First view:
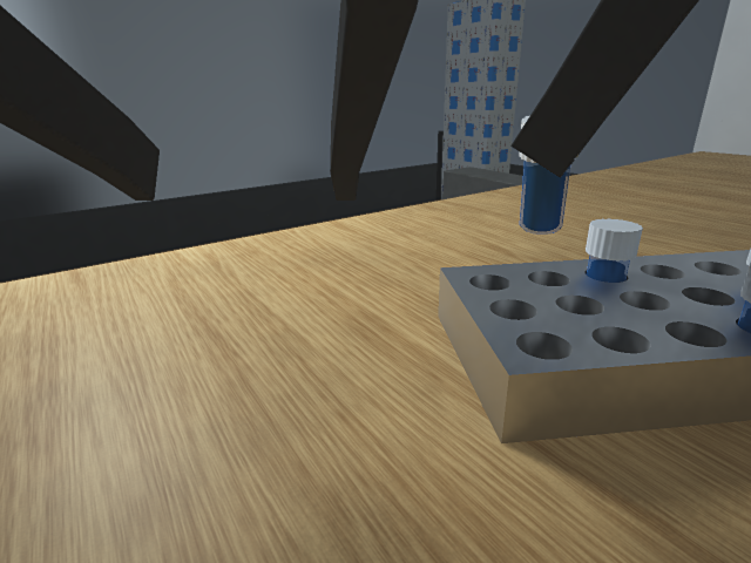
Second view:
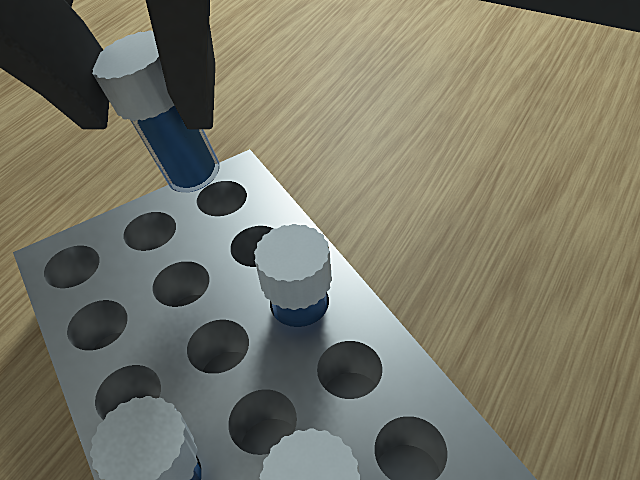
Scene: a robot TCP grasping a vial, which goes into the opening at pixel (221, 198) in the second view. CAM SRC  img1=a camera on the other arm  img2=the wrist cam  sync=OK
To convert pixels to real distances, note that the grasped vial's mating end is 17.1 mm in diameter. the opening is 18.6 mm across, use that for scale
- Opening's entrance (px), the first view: (490, 282)
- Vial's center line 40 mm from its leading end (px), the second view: (135, 64)
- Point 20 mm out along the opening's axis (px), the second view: (210, 156)
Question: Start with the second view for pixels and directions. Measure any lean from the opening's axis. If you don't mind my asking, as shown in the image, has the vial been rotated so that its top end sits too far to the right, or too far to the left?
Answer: Its top end sits 9.6° too far to the left.
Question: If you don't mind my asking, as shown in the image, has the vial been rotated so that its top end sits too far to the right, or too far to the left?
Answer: Its top end sits 9.6° too far to the left.
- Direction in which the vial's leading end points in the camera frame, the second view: [0.24, 0.64, 0.73]
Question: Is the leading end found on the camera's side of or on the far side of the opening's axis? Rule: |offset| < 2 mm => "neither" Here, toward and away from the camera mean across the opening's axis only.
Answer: Camera's side
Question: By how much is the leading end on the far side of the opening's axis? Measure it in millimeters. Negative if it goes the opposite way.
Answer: -18
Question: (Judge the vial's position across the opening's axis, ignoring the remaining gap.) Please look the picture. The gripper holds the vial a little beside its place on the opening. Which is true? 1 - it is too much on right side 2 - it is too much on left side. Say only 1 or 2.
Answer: 2
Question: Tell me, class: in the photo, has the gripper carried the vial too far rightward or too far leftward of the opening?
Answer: It has carried it too far leftward.
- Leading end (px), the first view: (540, 226)
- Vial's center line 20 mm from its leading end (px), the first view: (545, 180)
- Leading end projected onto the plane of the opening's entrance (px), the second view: (213, 236)
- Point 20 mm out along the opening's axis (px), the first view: (493, 240)
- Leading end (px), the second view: (194, 174)
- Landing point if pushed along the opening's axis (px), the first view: (532, 289)
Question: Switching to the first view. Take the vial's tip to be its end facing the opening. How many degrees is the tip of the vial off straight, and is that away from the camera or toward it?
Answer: 10.0°, away from the camera
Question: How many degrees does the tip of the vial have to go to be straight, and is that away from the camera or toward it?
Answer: 10.0°, toward the camera
